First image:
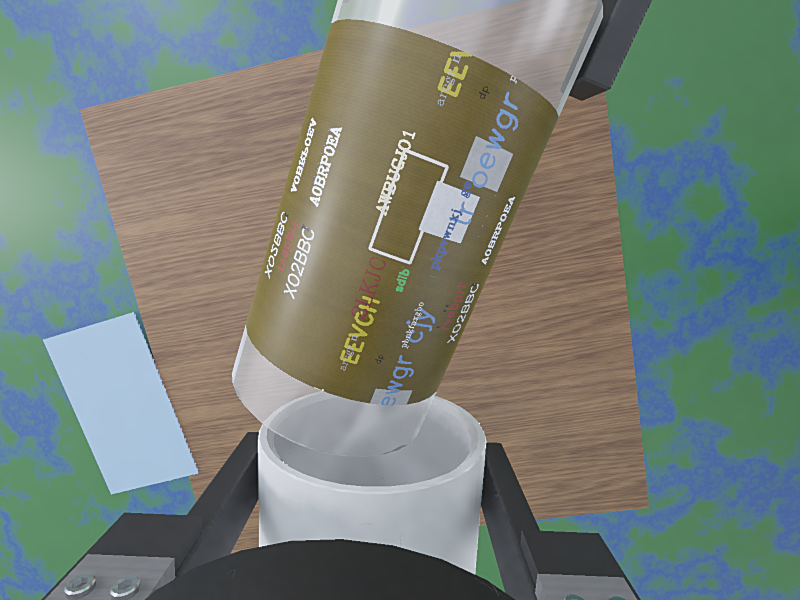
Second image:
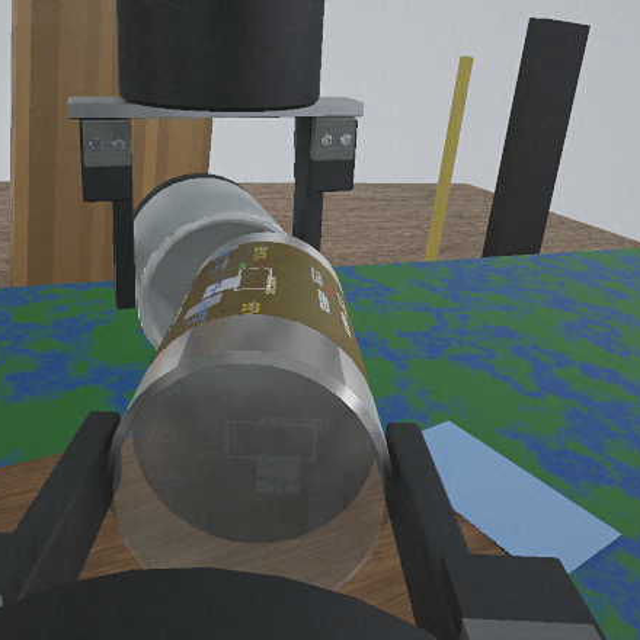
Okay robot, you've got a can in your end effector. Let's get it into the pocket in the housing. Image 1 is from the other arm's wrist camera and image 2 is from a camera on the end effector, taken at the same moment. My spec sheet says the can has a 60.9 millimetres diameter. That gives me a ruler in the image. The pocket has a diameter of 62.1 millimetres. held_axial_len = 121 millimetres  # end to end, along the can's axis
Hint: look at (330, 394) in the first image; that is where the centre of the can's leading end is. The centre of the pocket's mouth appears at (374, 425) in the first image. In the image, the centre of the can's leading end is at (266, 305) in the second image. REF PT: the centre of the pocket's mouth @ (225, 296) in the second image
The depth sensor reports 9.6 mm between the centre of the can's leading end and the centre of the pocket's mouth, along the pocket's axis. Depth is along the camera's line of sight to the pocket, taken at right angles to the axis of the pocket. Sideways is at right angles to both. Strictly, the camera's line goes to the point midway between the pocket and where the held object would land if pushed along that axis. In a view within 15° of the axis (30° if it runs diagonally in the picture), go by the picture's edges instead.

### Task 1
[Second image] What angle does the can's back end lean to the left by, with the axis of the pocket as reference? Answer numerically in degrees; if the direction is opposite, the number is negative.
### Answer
12
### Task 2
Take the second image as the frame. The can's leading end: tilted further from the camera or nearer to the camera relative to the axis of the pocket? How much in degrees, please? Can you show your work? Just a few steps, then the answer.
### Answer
Leading end at (266, 305)
50 mm back along its center line: (261, 356)
If it were straight, that would be at (308, 372)
The difference has a component of 33.1 px nearer to the camera
At about 2.59 px/mm, that's 33.1 / 2.59 = 12.8 mm
Its back end leans asin(12.8 / 50) = 15° that way, so its leading end points further from the camera
So: 15 degrees further
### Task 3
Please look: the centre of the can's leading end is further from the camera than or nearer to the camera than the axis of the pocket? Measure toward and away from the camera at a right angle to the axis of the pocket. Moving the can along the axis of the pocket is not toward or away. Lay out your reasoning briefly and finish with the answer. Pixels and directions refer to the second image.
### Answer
The second image: leading end at (266, 305), pocket at (225, 296)
The first image: leading end at (330, 394), pocket at (374, 425)
Let g be the gap along the axis, d the offset away from the second image's camera, and s the offset to the right in the second image
s ≈ 12.2 mm
In the second image it looks 11.0 mm out along the axis: 0.47 g + 0.88 d - 0.04 s = 11.0
In the first image it looks 9.4 mm out along the axis: 0.9 g + 0.39 d - 0.19 s = 9.4
Solving: g = 9.6 mm, d = 7.9 mm
So: further
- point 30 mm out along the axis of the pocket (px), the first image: (377, 334)
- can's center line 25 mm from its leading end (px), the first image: (355, 325)
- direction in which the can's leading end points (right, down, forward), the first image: [-0.35, 0.89, 0.28]
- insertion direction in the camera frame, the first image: [-0.05, 0.98, 0.17]
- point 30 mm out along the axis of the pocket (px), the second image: (243, 330)
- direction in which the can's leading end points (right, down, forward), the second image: [0.04, -0.16, 0.99]
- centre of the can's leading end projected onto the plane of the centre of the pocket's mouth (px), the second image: (260, 295)
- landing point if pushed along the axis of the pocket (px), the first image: (329, 422)
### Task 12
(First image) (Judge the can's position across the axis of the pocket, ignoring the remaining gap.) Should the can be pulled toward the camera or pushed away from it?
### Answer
pulled
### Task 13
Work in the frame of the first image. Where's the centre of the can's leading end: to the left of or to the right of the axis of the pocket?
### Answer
left
